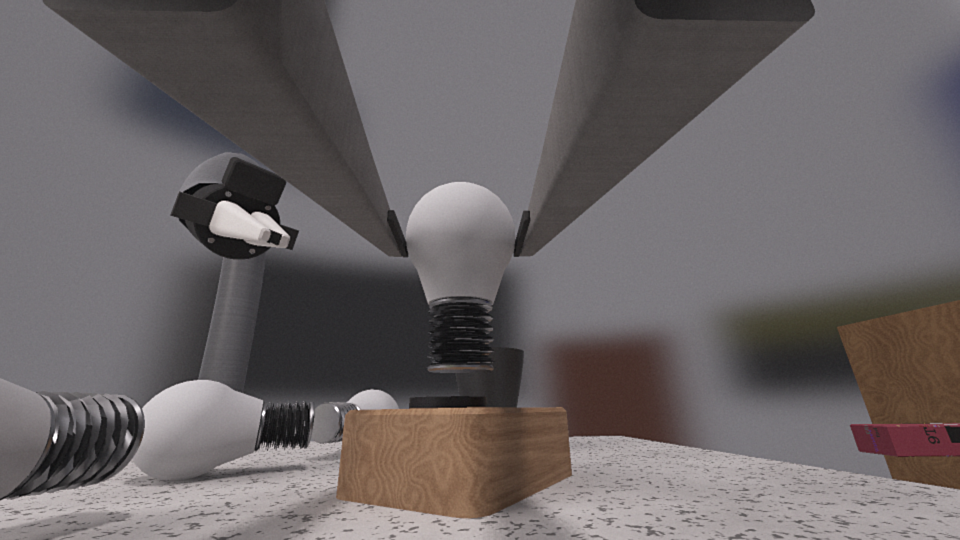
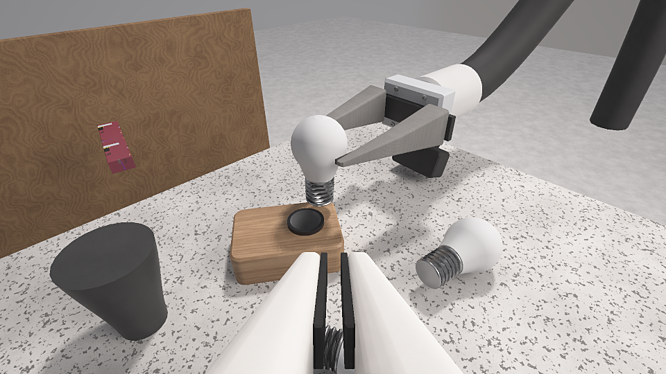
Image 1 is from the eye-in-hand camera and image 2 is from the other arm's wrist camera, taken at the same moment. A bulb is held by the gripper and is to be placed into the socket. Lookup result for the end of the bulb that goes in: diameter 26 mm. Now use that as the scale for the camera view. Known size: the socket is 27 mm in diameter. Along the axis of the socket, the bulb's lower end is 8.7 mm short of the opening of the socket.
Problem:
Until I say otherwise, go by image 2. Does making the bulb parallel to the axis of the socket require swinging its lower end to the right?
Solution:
Yes
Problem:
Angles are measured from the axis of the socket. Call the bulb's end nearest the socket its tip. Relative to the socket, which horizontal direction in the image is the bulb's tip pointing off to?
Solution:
Left
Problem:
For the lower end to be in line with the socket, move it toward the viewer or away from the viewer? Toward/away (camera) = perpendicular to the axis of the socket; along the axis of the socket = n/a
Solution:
Toward
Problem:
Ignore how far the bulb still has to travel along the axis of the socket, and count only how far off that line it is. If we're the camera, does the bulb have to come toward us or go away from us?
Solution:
toward us
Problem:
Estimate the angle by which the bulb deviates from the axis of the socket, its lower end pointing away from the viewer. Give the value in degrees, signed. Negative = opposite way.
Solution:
-1
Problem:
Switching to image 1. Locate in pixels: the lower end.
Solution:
(460, 371)
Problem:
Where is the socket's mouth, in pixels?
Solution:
(448, 397)
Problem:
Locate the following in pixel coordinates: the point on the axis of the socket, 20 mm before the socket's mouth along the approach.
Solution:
(449, 349)
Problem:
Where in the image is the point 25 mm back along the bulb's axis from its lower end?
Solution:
(460, 306)
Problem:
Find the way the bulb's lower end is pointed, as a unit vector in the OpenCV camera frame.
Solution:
[0.01, 0.95, -0.32]
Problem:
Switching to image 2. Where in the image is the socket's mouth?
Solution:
(305, 219)
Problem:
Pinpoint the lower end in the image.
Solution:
(319, 198)
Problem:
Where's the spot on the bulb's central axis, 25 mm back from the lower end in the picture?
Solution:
(319, 175)
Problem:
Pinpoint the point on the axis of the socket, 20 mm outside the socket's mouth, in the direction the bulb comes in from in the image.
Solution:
(304, 201)
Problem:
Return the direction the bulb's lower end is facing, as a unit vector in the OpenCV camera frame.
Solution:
[-0.02, 0.83, 0.56]
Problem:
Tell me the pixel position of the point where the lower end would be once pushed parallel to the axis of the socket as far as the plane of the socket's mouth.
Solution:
(320, 206)
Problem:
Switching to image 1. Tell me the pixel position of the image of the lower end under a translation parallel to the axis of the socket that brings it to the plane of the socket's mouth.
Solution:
(460, 395)
